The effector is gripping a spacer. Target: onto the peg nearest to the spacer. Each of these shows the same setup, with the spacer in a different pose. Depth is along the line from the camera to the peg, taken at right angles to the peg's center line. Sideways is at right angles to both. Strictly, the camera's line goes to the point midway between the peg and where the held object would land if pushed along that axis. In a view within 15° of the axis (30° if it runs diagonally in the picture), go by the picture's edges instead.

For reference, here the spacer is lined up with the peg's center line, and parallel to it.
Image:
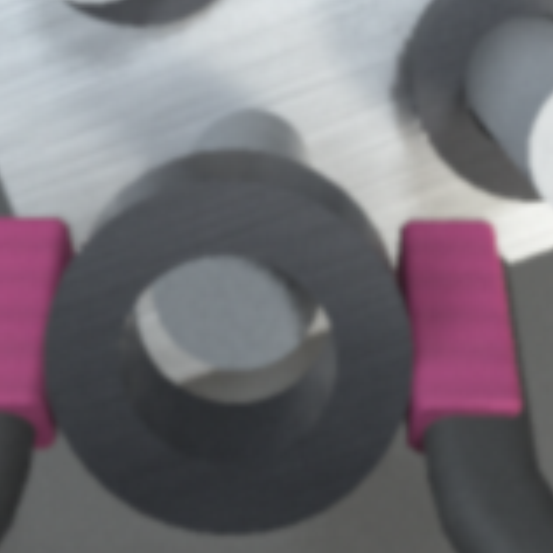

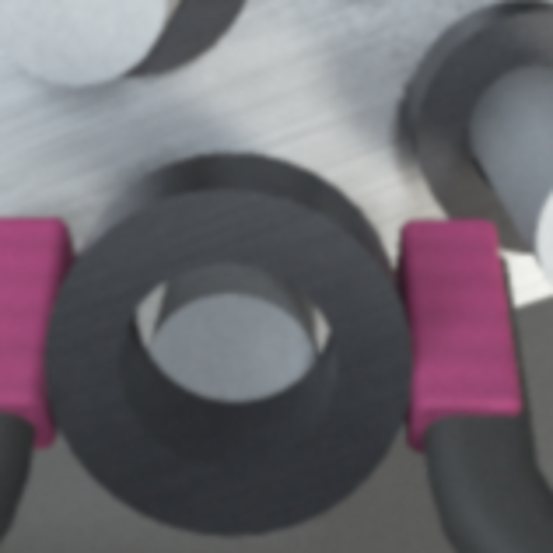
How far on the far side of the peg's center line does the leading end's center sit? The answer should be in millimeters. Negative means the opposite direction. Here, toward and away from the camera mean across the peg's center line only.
-5.7

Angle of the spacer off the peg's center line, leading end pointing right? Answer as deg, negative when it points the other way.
0
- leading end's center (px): (234, 310)
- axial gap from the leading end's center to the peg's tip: 0.2 mm

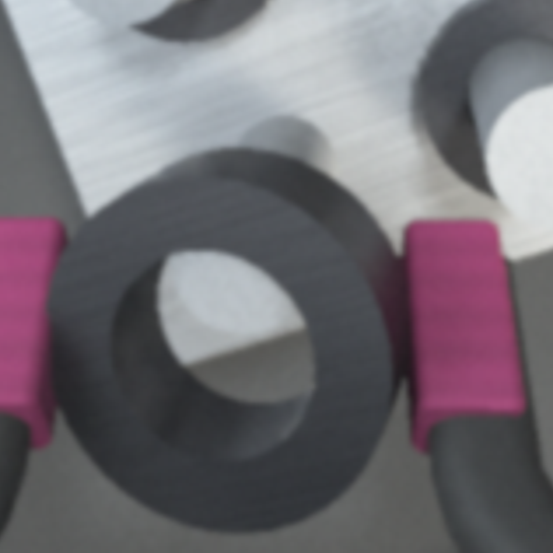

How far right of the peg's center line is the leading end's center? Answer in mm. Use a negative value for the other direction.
2.3

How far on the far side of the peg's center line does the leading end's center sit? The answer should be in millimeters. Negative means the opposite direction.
-5.6

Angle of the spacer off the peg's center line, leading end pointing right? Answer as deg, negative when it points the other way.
8
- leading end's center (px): (249, 309)
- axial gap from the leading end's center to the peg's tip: 22.3 mm

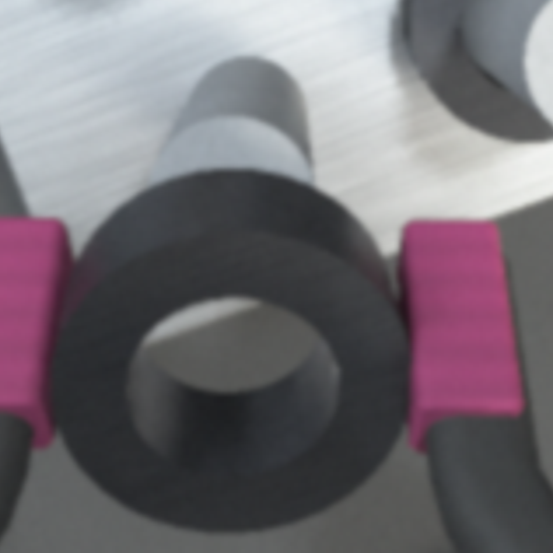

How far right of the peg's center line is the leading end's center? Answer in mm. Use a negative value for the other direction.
1.4

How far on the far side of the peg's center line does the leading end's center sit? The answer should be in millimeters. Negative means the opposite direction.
7.9

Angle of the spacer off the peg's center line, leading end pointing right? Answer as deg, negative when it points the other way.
-6
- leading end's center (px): (230, 312)

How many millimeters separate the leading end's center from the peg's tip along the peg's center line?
Can't tell exactly from nearly end-on: probably 0 to 6 mm. A look from the side would settle it.

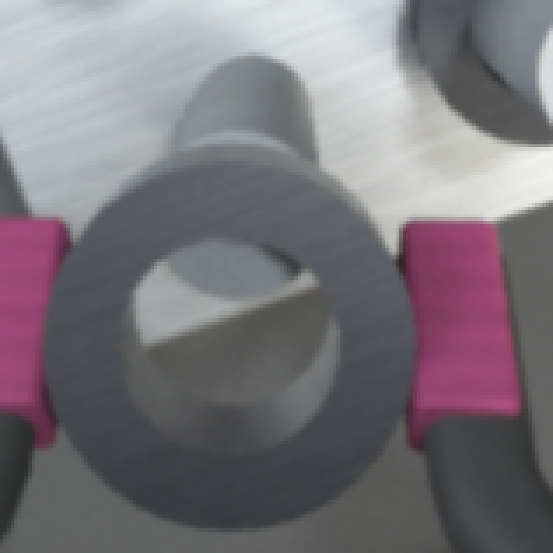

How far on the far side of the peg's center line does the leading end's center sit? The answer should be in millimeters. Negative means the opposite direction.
6.4

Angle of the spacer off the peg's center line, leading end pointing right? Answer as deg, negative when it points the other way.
0
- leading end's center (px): (232, 307)
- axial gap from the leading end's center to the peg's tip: 3.0 mm

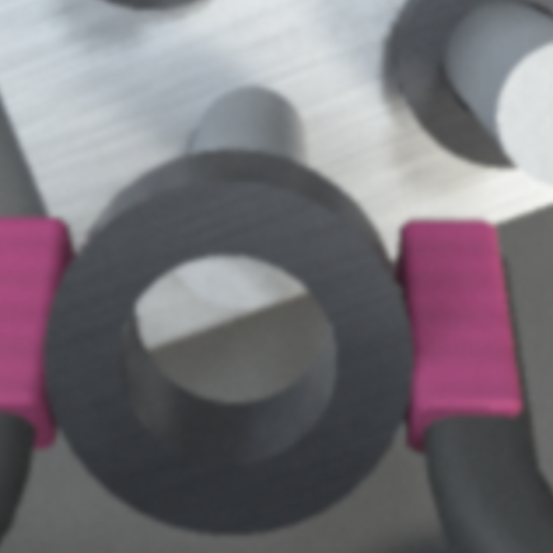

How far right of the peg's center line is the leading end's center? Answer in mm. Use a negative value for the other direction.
0.1

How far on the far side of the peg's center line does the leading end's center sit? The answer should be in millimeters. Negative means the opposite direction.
0.1

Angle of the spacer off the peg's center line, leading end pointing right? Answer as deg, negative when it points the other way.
0
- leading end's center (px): (233, 309)
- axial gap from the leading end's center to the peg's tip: 17.5 mm

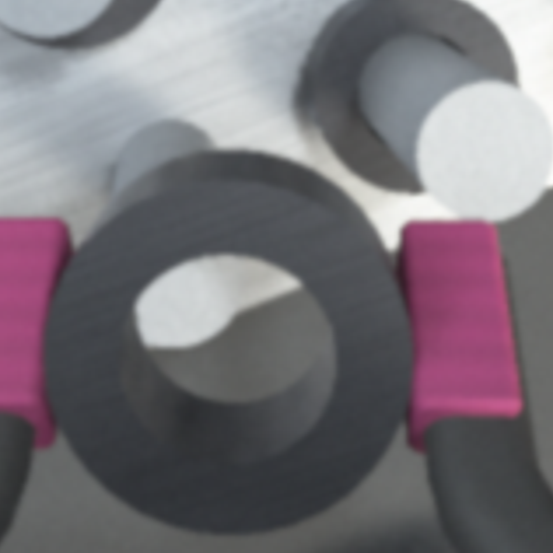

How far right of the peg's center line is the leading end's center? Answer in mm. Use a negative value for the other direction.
4.9

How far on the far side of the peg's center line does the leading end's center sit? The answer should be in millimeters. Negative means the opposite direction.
-4.5

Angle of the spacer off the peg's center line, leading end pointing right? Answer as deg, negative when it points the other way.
6
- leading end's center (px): (233, 309)
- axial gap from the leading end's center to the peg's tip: 20.8 mm

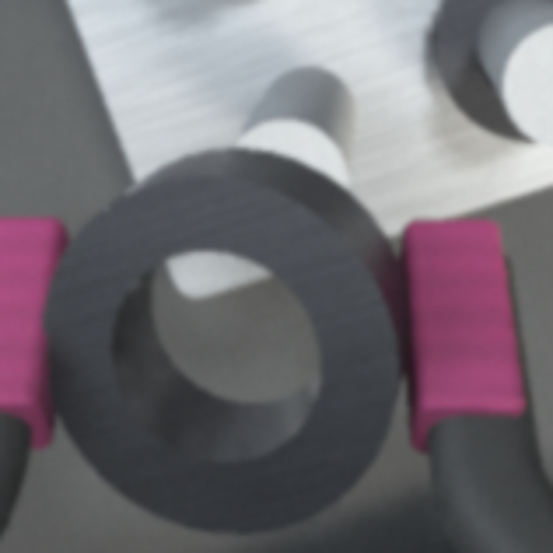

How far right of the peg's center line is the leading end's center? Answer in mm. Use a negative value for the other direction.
0.1

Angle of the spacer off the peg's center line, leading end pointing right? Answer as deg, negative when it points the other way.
6
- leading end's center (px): (244, 309)
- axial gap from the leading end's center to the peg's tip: 39.0 mm
